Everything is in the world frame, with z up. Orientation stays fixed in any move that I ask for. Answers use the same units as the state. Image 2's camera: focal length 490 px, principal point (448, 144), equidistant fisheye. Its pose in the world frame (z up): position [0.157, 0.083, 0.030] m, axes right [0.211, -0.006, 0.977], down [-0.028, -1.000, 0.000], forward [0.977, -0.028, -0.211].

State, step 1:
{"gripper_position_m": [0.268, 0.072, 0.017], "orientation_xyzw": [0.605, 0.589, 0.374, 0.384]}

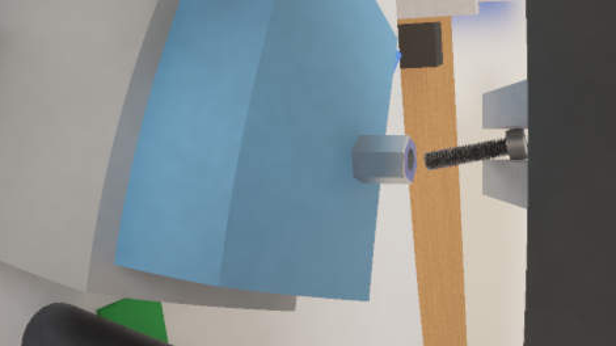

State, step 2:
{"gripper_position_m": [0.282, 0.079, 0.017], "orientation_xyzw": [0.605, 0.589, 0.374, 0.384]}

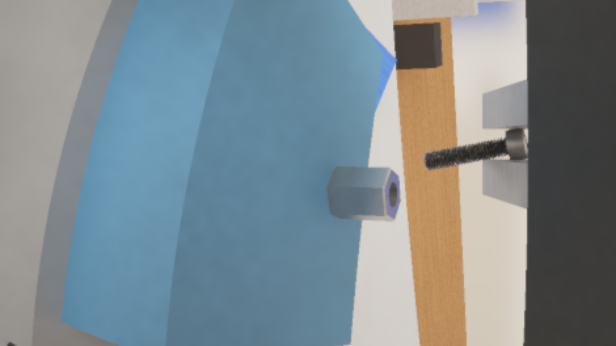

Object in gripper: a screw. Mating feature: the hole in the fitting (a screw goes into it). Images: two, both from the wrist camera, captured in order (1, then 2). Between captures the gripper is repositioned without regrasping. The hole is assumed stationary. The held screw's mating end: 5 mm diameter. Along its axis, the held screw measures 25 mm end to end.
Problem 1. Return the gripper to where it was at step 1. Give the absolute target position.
[0.268, 0.072, 0.017]
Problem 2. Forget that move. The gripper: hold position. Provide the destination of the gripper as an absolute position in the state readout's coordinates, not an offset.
[0.282, 0.079, 0.017]
